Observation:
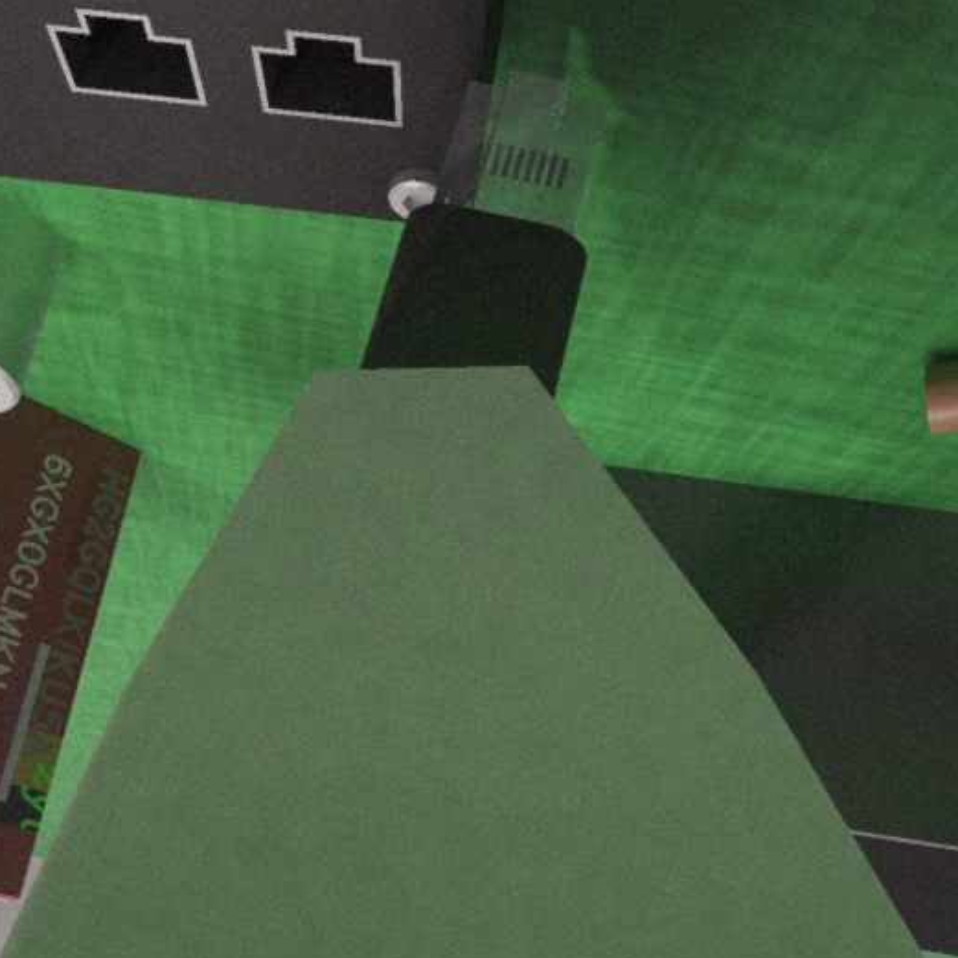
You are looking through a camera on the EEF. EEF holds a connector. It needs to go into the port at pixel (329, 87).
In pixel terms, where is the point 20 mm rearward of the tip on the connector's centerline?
[480, 310]

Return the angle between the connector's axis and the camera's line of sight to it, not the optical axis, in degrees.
48 degrees

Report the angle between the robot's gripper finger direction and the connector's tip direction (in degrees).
16 degrees

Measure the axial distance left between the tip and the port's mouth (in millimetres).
2.1 mm

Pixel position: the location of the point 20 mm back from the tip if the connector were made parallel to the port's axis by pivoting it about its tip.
[504, 313]

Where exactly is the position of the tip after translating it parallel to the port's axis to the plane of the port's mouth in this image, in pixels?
[536, 100]

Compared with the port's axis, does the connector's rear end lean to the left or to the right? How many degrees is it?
Left, 6 degrees

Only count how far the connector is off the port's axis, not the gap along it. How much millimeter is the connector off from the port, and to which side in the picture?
18.1 mm to the right

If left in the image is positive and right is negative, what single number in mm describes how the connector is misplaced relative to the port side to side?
-18.1 mm

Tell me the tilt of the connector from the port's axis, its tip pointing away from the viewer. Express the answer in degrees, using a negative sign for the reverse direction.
-1

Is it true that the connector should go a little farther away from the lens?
Yes

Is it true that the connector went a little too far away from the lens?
No
